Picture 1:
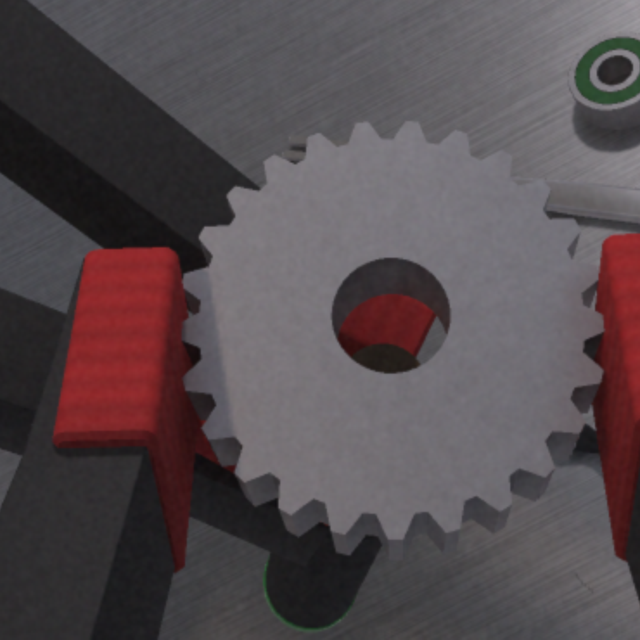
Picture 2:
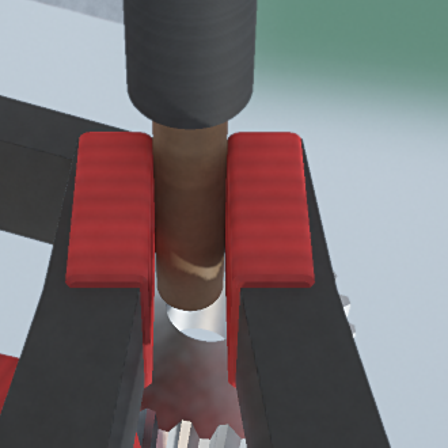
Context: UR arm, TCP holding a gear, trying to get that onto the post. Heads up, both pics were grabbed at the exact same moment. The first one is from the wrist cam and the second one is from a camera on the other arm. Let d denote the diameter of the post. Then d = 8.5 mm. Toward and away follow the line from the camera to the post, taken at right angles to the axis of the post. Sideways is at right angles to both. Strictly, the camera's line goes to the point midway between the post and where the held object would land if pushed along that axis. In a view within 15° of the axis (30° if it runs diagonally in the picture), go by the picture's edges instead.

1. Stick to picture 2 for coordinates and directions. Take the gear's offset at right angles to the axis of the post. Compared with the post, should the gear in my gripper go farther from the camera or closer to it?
It should go farther from the camera.

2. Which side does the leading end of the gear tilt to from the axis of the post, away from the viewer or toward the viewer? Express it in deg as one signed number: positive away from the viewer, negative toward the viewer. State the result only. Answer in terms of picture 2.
6

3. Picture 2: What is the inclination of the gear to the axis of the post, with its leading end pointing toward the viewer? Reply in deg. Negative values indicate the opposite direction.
-6

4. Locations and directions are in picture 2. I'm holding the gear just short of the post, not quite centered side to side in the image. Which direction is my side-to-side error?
Rightward.

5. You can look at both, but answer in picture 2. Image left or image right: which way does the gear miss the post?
Image right

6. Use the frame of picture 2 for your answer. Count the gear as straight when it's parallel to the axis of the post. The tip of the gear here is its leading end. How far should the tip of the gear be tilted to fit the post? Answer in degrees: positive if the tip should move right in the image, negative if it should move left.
-6°

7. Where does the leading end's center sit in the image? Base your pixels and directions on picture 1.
(392, 347)

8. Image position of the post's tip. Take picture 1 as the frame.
(384, 385)

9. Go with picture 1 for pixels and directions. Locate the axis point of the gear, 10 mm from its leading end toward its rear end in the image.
(391, 314)

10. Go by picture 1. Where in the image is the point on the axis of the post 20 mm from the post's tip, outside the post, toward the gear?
(413, 309)

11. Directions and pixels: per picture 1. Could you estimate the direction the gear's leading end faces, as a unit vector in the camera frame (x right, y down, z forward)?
[0.03, 0.50, 0.87]

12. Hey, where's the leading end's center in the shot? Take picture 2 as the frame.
(207, 307)

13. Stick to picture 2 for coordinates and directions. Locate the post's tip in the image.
(190, 282)

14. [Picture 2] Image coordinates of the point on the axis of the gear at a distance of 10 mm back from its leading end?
(198, 359)

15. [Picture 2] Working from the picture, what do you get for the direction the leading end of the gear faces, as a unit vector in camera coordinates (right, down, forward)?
[0.11, -0.85, -0.51]

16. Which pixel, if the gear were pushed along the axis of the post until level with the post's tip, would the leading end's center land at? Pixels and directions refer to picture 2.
(207, 288)

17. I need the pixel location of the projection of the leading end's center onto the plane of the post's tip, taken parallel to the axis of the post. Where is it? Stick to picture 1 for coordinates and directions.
(386, 362)
